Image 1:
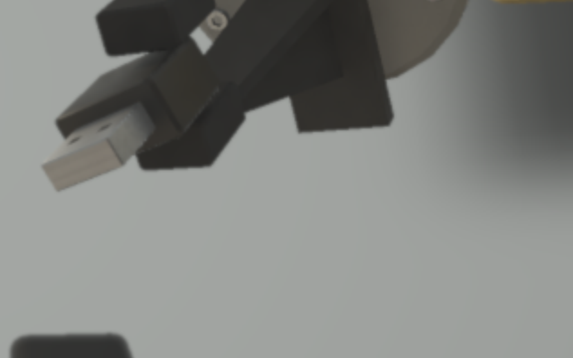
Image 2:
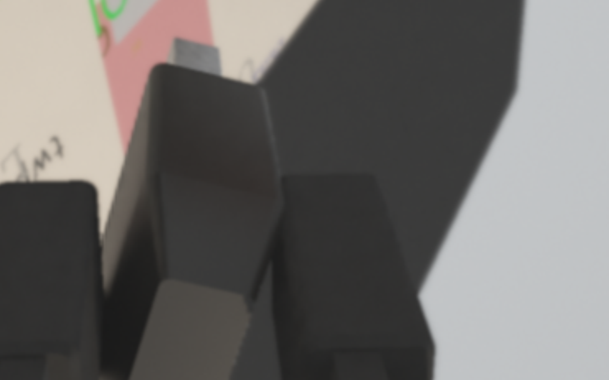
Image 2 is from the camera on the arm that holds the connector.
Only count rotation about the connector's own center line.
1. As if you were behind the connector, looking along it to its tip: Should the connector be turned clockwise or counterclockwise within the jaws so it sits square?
Counterclockwise
